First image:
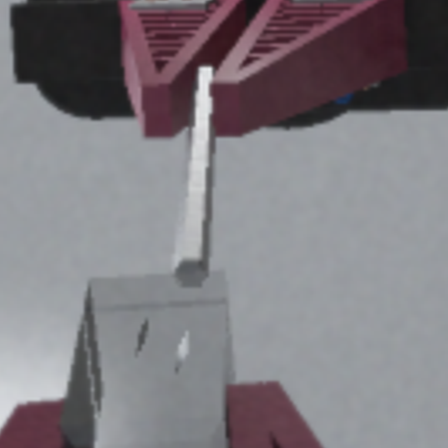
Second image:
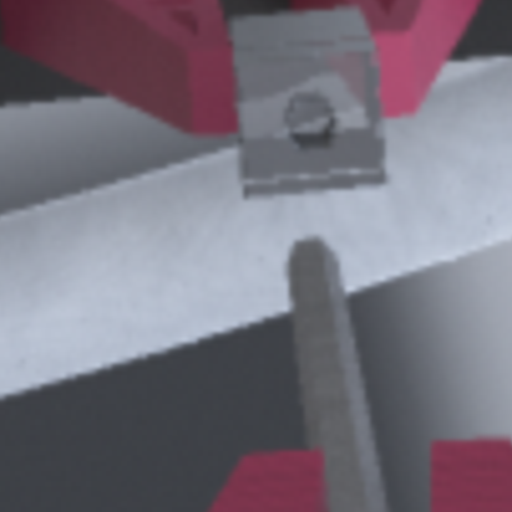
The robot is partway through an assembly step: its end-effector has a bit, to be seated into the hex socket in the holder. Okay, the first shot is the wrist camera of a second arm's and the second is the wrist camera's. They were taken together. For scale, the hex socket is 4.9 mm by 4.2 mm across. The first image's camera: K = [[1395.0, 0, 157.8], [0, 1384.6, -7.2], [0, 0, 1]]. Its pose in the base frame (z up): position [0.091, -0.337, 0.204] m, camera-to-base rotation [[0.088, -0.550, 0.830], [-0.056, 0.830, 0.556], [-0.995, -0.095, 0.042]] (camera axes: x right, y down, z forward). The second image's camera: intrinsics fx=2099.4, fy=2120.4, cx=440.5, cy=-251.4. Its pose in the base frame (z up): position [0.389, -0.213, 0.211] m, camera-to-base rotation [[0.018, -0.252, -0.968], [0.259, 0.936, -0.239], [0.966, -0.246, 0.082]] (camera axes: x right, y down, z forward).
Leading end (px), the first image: [190, 274]
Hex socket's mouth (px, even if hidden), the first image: [163, 329]
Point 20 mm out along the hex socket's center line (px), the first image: [171, 240]
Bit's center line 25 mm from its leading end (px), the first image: [196, 196]
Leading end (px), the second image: [311, 259]
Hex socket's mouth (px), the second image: [310, 124]
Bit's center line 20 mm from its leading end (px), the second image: [325, 348]
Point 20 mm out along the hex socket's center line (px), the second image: [322, 175]
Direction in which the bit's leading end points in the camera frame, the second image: [-0.11, -0.09, 0.99]
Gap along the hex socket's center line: 23.1 mm
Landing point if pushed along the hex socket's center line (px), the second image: [299, 191]
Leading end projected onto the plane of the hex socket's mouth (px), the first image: [184, 381]
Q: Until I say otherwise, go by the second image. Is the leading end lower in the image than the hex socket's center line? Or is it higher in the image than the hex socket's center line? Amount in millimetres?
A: 6.2 mm lower
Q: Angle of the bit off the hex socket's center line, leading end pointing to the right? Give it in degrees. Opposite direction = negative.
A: 0
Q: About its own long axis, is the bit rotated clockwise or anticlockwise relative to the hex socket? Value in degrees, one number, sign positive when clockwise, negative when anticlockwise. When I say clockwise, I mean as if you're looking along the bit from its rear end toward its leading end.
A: -7
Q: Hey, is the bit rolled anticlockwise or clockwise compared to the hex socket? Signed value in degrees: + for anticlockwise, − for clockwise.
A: 7
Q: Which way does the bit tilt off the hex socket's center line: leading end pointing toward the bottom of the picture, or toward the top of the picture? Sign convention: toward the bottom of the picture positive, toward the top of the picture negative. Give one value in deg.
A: -3
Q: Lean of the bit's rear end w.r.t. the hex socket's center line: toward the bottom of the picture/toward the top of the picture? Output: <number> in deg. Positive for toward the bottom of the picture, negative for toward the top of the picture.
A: 3
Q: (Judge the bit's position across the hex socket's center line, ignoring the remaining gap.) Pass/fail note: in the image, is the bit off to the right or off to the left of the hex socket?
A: Off to the left
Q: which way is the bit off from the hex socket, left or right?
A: left
